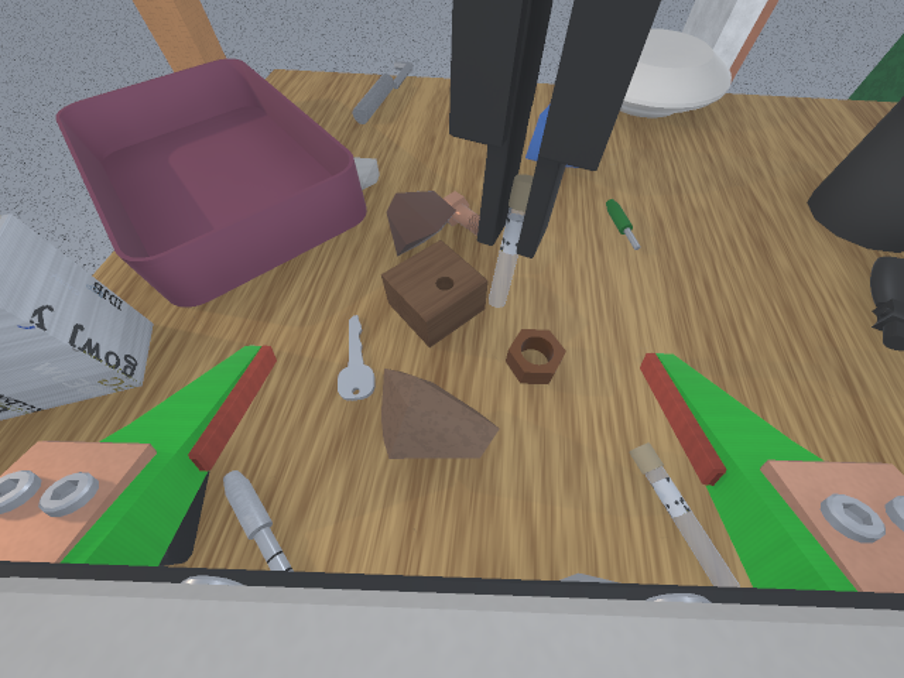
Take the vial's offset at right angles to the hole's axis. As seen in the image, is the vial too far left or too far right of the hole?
Too far right
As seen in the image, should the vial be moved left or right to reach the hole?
Left
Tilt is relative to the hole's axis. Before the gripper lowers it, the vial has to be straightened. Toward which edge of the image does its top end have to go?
Left
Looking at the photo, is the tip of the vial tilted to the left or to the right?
To the left.
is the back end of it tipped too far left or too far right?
right
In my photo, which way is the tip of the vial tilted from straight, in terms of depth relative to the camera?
Toward the camera
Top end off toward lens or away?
away
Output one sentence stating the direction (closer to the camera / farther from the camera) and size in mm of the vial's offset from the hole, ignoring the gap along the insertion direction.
The vial is 17.6 mm closer to the camera.
